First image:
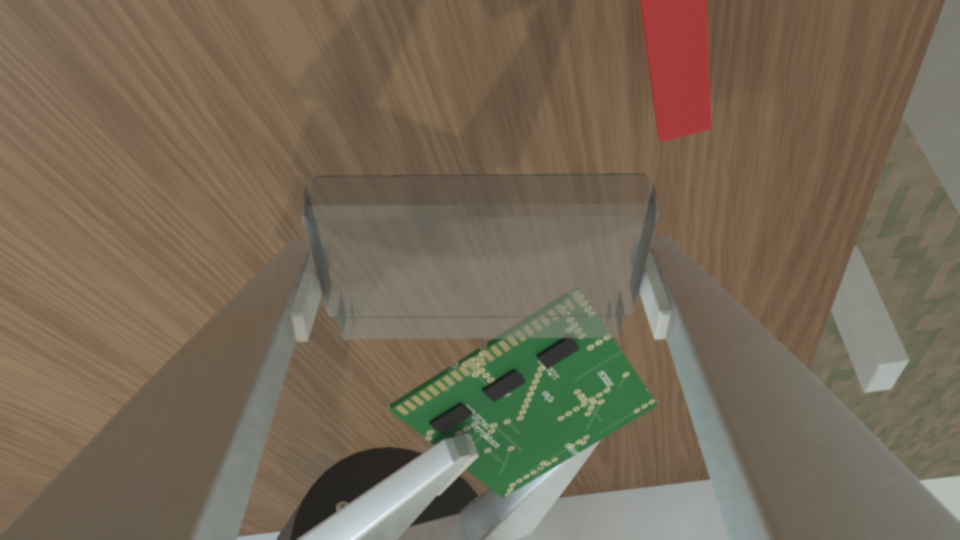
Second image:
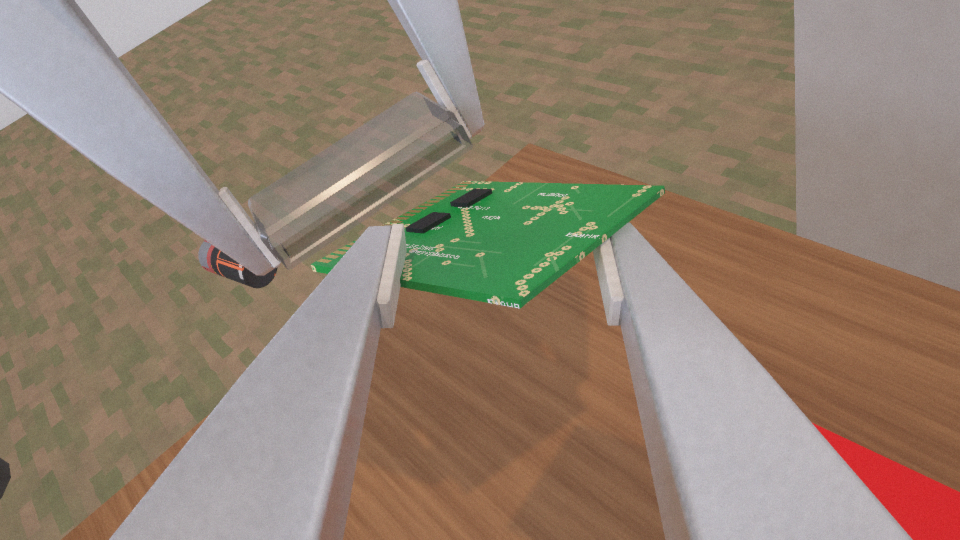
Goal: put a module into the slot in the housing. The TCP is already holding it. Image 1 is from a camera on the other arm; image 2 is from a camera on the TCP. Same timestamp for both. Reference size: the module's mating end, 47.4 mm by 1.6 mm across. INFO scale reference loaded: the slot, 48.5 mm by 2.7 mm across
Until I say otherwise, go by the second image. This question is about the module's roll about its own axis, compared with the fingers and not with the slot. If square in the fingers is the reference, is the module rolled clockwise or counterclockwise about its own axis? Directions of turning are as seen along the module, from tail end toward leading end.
counterclockwise

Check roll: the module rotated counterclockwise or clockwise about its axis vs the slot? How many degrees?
18 degrees clockwise

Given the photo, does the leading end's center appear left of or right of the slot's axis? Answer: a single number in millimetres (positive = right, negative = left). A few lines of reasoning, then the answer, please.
Leading end at (395,221), slot at (375,197)
Gap along the axis ≈ 11.3 mm
Pushed straight in, it lands at (381,204)
Its miss has a component of 4.7 px right
Scale that way ≈ 4.18 px/mm
Offset = 4.7 / 4.18 = 1.1 mm
=> 1.1

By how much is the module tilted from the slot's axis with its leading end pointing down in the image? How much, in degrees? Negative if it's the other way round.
11
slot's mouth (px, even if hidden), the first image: (480,324)
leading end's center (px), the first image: (481,348)
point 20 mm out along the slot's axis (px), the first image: (481,381)
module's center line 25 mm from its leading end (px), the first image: (532,402)
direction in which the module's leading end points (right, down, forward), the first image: [-0.48, -0.57, -0.66]
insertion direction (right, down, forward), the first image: [-0.01, -0.67, -0.74]
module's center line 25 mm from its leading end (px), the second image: (479,228)
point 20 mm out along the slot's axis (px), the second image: (402,227)
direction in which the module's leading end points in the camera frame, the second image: [-0.75, -0.11, 0.66]
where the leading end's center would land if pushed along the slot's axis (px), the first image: (481,314)
